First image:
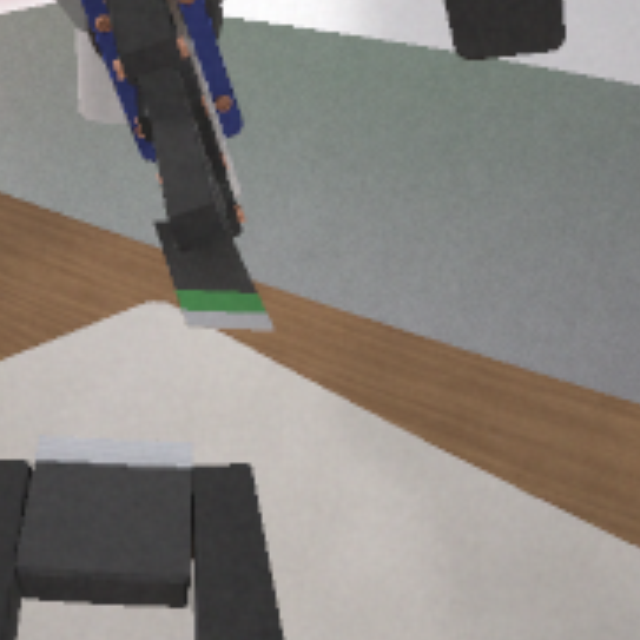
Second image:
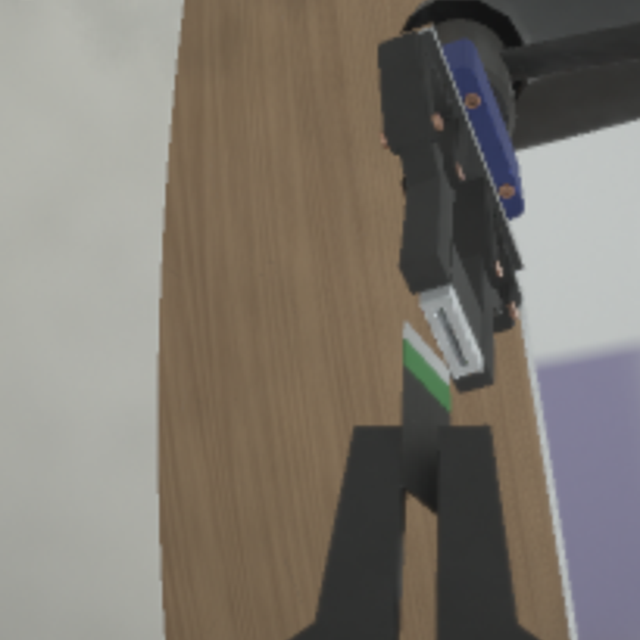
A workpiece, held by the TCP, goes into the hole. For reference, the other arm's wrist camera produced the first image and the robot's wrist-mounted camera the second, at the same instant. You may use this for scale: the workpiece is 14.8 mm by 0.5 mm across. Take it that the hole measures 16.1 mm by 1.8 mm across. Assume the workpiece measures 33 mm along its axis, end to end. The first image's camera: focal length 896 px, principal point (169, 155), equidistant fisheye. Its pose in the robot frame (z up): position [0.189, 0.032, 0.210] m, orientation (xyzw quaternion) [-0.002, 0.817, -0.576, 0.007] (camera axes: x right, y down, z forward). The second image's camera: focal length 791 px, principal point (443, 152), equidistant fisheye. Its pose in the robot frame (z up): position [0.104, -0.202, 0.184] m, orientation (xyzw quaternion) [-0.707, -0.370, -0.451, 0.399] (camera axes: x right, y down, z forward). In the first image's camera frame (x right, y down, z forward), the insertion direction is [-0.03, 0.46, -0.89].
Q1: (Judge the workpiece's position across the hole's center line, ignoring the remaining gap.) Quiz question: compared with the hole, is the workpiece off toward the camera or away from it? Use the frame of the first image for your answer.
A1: Toward it

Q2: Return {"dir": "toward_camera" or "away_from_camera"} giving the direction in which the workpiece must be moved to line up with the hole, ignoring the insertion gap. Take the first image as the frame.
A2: {"dir": "away_from_camera"}

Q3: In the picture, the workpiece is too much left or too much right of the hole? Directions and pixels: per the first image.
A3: Too much right

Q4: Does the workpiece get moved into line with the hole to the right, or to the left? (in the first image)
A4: left

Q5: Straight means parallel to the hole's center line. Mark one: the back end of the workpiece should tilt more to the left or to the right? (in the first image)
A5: right

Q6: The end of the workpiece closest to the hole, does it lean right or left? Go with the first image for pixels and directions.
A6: It leans right.

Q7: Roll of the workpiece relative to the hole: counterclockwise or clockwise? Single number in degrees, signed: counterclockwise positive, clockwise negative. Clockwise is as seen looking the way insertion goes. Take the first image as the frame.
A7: +10

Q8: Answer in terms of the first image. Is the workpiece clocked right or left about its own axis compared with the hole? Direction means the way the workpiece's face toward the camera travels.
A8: Right

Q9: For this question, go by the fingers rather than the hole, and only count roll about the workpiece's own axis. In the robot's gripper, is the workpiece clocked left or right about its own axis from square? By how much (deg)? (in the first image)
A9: Right, 29°
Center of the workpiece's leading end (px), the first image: (231, 327)
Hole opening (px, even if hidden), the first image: (116, 454)
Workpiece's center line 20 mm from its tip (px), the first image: (205, 261)
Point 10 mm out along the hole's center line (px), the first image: (120, 406)
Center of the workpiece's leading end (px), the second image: (427, 347)
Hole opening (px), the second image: (451, 338)
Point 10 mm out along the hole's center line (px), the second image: (450, 366)
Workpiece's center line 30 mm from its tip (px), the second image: (427, 488)
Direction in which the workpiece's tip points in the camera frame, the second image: [-0.01, -0.54, 0.84]
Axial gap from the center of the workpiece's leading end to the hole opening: 26.9 mm
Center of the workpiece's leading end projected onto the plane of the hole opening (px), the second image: (435, 272)
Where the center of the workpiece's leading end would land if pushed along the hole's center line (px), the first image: (236, 445)

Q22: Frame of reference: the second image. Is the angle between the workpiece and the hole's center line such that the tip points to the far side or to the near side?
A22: Near side
